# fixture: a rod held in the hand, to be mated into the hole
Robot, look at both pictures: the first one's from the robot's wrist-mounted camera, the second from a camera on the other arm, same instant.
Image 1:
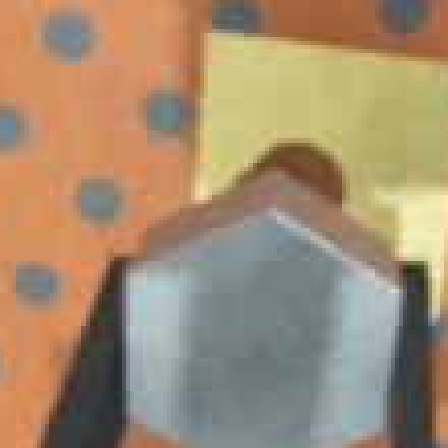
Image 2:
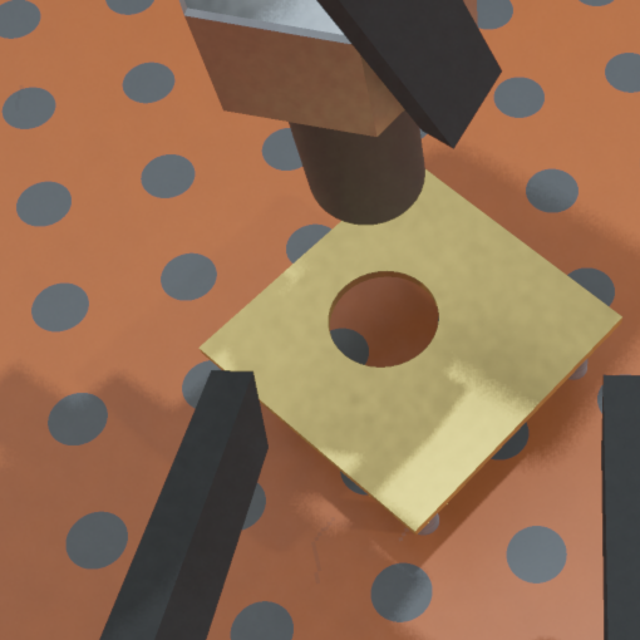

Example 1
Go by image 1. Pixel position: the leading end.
(275, 214)

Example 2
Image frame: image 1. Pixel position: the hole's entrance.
(297, 188)

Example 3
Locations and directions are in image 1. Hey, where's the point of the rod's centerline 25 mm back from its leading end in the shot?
(270, 273)

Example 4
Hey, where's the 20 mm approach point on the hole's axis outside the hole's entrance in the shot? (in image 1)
(285, 213)

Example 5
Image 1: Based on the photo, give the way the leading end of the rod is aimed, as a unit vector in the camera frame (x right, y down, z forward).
[-0.09, -0.40, 0.91]

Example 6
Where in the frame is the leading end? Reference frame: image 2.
(366, 172)

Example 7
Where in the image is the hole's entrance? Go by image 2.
(383, 318)

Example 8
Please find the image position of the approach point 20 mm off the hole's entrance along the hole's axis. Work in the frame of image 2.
(366, 250)

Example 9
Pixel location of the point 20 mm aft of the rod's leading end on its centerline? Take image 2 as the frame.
(347, 87)

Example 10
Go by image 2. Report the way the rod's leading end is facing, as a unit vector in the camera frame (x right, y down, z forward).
[-0.06, 0.29, 0.96]

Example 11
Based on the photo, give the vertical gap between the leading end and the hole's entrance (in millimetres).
35.4

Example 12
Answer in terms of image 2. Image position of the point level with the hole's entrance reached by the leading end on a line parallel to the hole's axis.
(397, 304)

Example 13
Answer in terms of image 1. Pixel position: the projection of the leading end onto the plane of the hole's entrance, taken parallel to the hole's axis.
(297, 171)

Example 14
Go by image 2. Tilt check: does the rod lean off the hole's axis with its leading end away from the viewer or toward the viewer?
away

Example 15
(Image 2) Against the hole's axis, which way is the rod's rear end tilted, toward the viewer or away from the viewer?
toward

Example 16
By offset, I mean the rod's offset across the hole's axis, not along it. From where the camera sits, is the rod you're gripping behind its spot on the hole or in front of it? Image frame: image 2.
Behind

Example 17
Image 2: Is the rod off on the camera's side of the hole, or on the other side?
the other side
